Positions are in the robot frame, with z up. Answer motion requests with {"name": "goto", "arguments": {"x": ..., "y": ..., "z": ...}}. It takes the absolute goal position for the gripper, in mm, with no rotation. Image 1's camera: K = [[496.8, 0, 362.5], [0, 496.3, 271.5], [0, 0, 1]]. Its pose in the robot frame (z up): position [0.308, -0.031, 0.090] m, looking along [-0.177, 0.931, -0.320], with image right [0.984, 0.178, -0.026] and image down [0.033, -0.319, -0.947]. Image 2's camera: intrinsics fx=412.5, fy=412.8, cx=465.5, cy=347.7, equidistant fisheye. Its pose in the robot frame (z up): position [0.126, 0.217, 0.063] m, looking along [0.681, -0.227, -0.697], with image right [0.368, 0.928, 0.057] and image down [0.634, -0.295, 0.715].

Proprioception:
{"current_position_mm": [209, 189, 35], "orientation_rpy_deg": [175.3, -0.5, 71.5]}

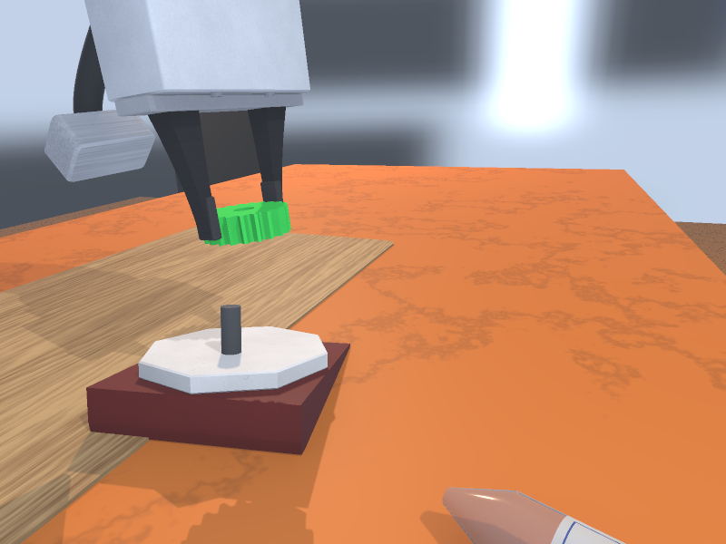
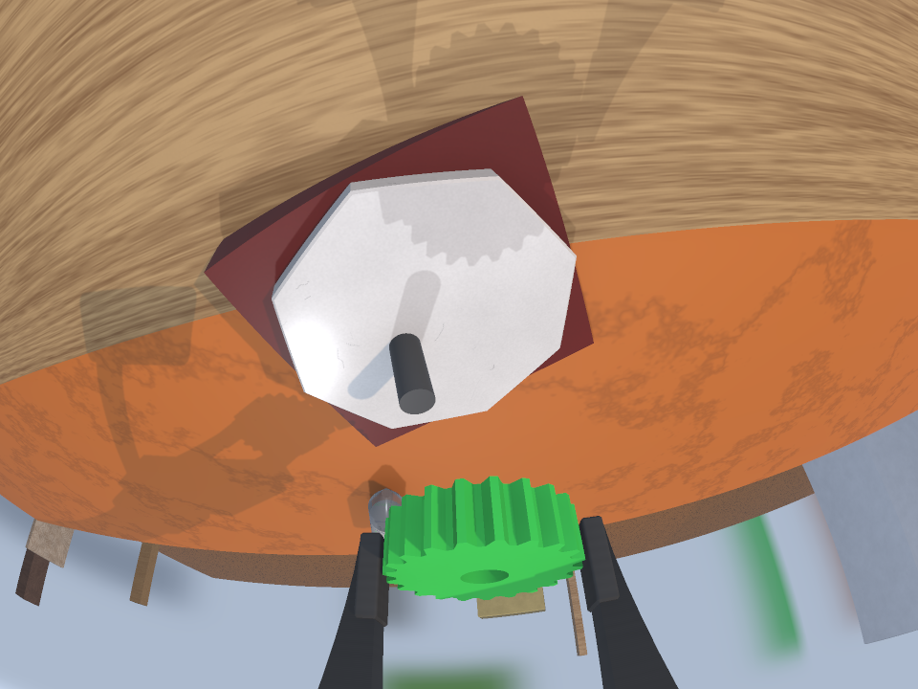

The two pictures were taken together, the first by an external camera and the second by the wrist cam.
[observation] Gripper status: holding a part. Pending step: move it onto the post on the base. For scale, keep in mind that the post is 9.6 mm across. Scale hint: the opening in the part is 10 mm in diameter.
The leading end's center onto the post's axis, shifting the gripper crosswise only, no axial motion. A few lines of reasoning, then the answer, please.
Now at [209, 189, 35]
Move by [-8, -5, 1]
x: 209 - 8 = 201
y: 189 - 5 = 184
z: 35 + 1 = 36
Answer: {"name": "goto", "arguments": {"x": 201, "y": 184, "z": 36}}
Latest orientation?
[175.3, -0.5, 71.5]
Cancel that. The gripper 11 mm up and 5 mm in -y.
{"name": "goto", "arguments": {"x": 209, "y": 184, "z": 46}}
